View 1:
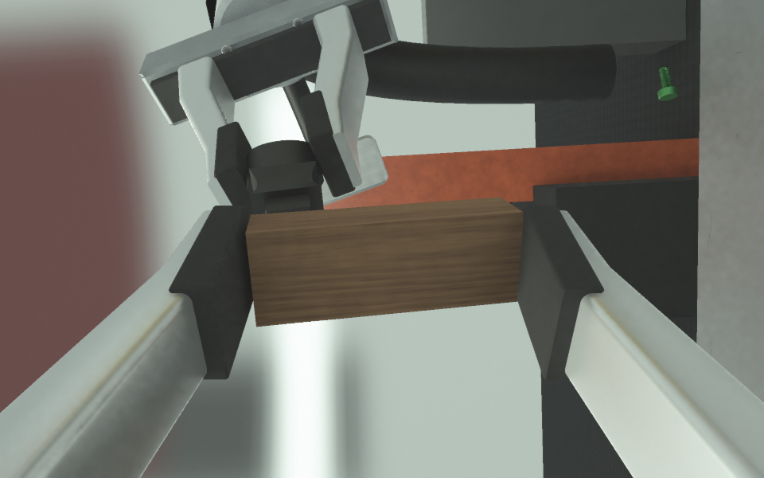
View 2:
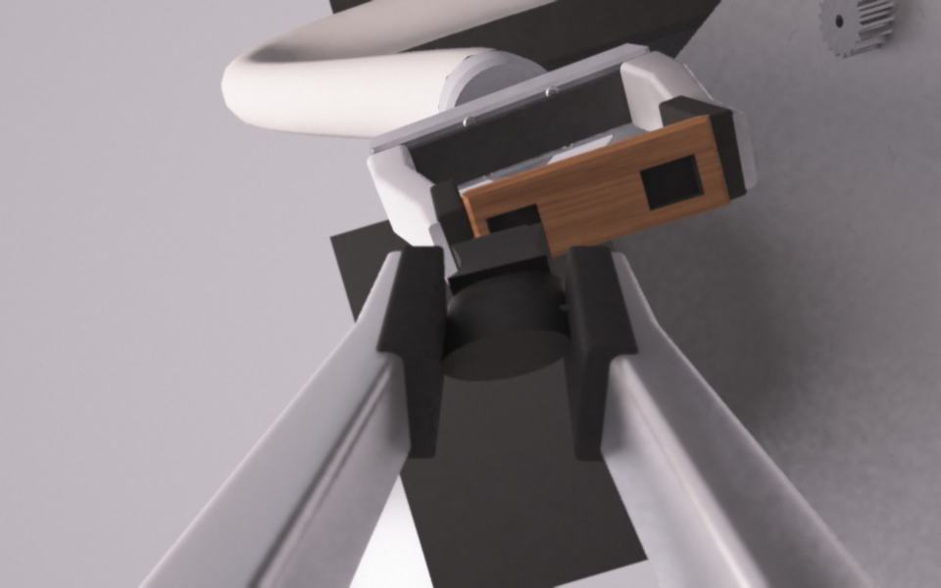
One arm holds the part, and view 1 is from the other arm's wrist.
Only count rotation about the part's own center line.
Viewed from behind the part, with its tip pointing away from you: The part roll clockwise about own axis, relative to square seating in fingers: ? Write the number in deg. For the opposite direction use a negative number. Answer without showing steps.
-15.7
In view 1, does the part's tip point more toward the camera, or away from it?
toward
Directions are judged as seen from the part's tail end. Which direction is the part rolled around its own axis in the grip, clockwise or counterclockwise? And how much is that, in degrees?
15.7° counterclockwise
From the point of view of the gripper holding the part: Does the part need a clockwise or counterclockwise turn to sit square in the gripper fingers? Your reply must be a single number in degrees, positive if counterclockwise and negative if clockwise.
-15.7
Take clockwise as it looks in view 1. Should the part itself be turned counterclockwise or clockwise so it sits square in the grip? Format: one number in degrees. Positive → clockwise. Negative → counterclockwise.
-15.7
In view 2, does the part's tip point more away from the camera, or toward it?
away
